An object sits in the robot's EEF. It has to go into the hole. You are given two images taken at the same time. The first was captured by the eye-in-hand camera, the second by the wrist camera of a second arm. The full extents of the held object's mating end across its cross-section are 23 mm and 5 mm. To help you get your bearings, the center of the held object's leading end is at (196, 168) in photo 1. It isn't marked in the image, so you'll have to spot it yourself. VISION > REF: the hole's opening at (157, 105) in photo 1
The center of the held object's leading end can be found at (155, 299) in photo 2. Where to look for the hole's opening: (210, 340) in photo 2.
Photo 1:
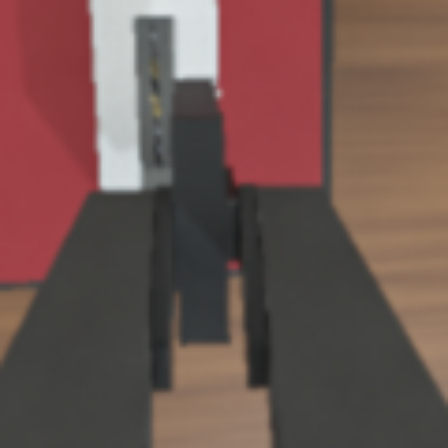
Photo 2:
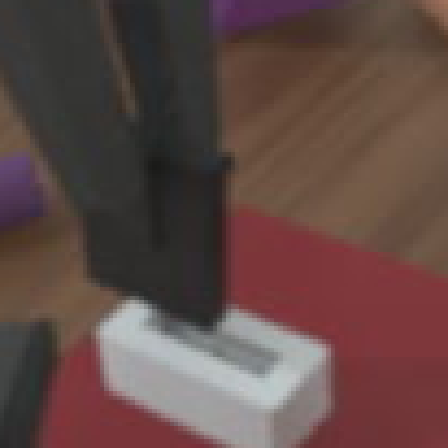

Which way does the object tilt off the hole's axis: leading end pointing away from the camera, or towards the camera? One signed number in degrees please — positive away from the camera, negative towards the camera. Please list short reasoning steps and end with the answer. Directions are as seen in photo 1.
If it were straight, the object would be seen about 17° from end-on
It's seen about 15° from end-on
Its rear end leans 17 - 15 = 2° towards the camera, so its leading end points away from the camera
Answer: 2
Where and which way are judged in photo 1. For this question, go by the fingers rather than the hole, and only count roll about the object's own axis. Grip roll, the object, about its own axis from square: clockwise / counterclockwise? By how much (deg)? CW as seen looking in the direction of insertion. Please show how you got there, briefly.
Across its leading end, its midline runs from (176, 168) to (216, 167)
Square in the fingers, that would run from (176, 168) to (216, 167)
So it's rolled about 0°
Answer: 0°
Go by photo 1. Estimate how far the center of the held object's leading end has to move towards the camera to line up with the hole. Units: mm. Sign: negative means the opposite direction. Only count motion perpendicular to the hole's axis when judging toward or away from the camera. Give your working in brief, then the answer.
Photo 1: leading end at (196, 168), hole at (157, 105)
Photo 2: leading end at (155, 299), hole at (210, 340)
Let g be the gap along the axis, d the offset away from photo 1's camera, and s the offset to the right in photo 1
s ≈ 2.8 mm
In photo 1 it looks 8.5 mm out along the axis: 0.24 g + 0.97 d - 0.04 s = 8.5
In photo 2 it looks 6.8 mm out along the axis: 0.76 g + 0.31 d - 0.57 s = 6.8
Solving: g = 8.3 mm, d = 6.8 mm
Answer: 6.8
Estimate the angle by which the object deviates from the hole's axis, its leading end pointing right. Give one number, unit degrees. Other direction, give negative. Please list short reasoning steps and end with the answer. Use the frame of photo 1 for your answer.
Leading end at (196, 168)
20 mm back along its center line: (199, 214)
If it were straight, that would be at (211, 221)
The difference has a component of 10.1 px left
At about 9.24 px/mm, that's 10.1 / 9.24 = 1.1 mm
Its rear end leans asin(1.1 / 20) = 3° that way, so its leading end points right
Answer: 3
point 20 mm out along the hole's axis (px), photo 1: (167, 148)
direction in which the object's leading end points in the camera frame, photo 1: [-0.04, -0.27, 0.96]
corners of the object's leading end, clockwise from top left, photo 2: (86, 280), (107, 265), (228, 319), (207, 336)
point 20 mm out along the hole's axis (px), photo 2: (198, 231)
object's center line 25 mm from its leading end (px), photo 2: (148, 150)
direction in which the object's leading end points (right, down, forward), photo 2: [-0.05, 0.79, 0.61]
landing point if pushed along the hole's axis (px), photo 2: (161, 341)
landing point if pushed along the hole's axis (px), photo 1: (191, 150)
